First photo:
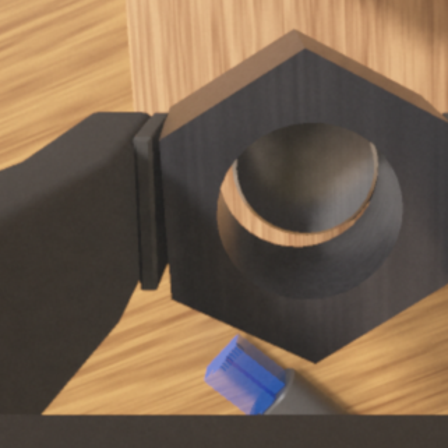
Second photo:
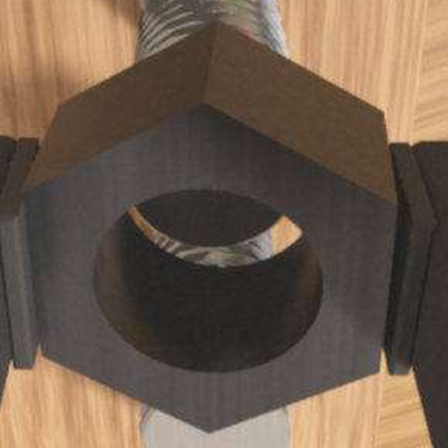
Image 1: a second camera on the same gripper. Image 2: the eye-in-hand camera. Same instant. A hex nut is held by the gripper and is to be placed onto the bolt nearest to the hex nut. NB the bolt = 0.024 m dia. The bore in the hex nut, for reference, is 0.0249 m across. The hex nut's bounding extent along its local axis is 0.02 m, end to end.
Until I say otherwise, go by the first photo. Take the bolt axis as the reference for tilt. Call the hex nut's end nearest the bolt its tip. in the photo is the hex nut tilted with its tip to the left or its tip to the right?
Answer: left
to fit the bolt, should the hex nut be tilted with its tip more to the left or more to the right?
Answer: right
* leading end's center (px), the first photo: (299, 170)
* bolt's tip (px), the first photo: (305, 167)
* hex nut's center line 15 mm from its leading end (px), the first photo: (307, 200)
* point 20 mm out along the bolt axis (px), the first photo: (305, 206)
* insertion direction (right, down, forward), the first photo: [0.00, -0.23, 0.97]
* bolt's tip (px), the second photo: (212, 178)
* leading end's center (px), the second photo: (219, 186)
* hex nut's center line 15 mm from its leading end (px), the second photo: (210, 257)
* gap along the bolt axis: 1.9 mm
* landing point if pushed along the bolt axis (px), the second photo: (219, 177)
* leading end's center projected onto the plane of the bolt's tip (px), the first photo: (299, 167)
